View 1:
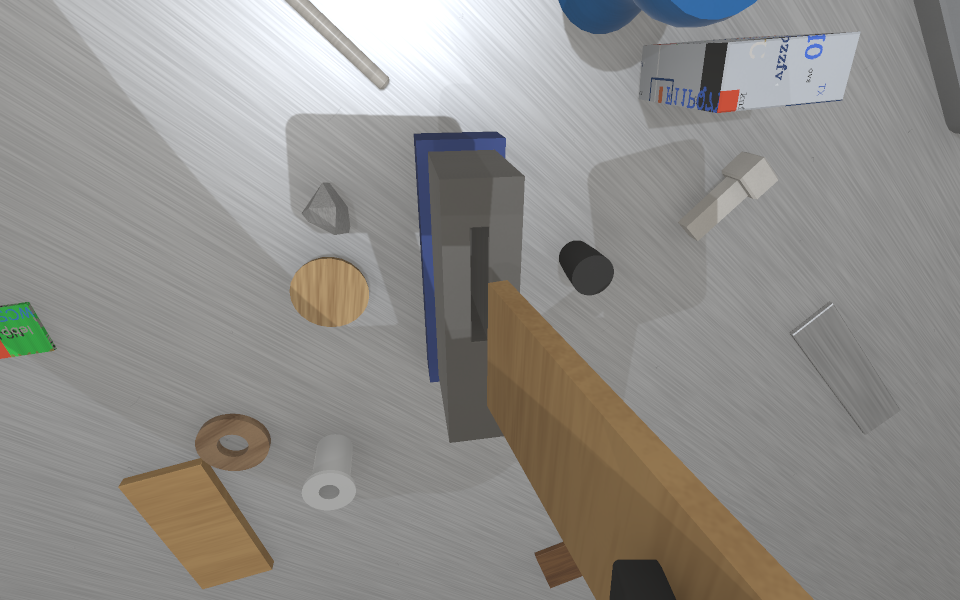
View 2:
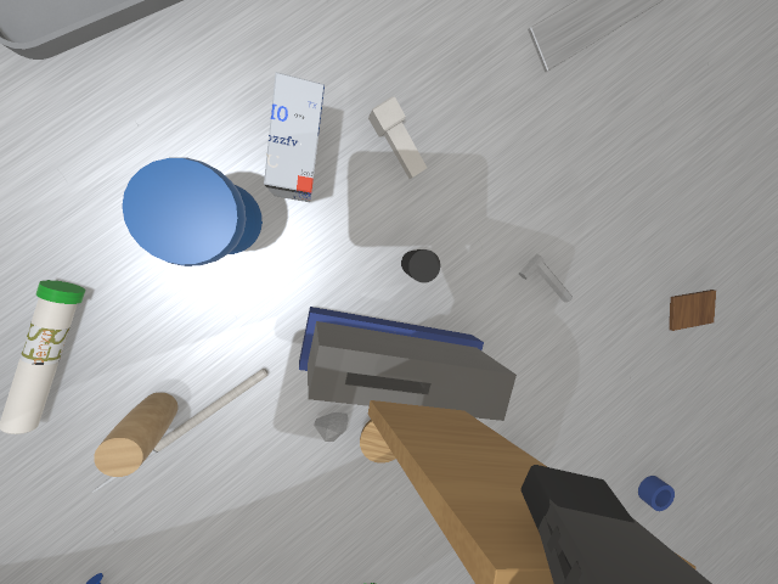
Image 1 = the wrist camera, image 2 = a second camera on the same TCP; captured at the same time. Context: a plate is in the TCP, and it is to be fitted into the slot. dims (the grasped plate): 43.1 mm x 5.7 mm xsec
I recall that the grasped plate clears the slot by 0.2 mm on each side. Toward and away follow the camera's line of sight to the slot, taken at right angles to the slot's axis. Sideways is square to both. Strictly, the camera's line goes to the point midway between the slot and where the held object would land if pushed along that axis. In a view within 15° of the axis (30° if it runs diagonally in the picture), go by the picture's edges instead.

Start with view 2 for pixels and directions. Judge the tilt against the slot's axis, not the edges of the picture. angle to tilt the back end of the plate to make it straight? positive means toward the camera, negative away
-7°

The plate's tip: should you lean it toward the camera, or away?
toward

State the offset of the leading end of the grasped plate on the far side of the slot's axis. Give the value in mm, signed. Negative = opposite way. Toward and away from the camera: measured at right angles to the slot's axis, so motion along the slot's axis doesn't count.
3.9

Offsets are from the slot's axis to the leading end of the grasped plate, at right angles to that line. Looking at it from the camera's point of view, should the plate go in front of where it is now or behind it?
front

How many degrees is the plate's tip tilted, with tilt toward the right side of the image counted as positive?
-7°

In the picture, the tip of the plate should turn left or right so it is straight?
right
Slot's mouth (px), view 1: [479, 288]
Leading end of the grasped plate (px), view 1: [496, 346]
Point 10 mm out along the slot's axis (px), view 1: [485, 301]
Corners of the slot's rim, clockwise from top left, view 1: [470, 228], [489, 227], [487, 340], [471, 342]
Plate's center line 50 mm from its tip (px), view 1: [582, 469]
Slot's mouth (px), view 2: [389, 384]
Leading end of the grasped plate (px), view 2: [417, 412]
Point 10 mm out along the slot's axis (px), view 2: [394, 392]
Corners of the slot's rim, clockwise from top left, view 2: [347, 372], [431, 383], [428, 394], [345, 384]
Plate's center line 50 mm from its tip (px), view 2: [475, 466]
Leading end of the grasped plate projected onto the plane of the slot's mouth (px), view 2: [401, 385]
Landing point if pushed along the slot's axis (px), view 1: [480, 303]

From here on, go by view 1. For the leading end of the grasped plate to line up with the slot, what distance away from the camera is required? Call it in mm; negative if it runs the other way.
-5.8

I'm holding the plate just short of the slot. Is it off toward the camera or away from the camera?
It's off away from the camera.
